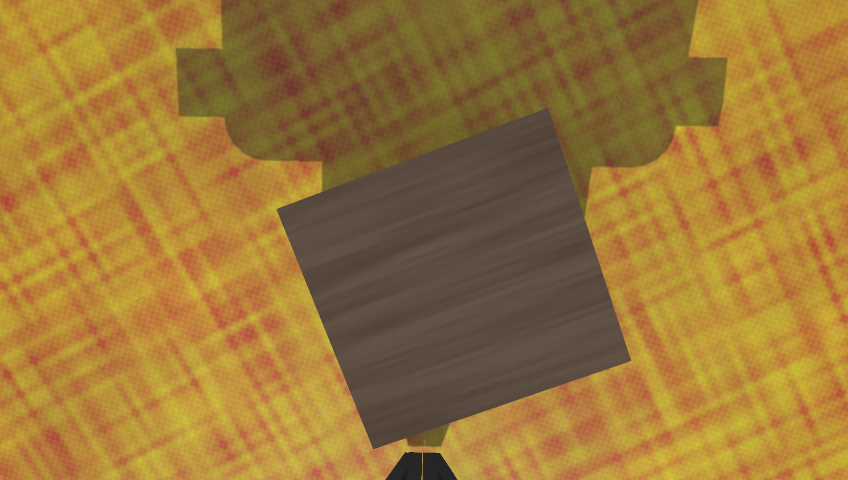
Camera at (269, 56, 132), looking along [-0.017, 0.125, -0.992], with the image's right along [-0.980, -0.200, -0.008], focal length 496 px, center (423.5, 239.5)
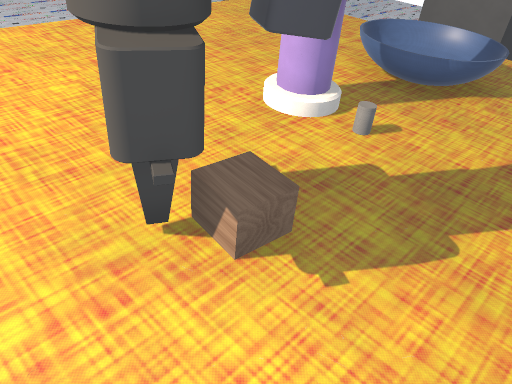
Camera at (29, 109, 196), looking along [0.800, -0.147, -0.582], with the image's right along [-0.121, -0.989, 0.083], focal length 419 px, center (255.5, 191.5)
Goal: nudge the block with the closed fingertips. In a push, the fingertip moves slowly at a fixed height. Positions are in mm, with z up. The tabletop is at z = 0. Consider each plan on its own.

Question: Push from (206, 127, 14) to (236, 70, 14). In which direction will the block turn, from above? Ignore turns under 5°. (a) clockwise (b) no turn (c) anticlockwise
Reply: c

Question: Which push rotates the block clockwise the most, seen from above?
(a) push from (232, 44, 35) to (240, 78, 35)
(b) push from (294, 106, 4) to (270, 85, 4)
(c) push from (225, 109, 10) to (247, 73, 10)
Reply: (a)

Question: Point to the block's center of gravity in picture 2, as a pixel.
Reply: (242, 201)

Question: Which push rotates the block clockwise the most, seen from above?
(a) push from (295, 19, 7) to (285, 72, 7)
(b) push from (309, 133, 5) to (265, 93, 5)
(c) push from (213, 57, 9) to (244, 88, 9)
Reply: (c)
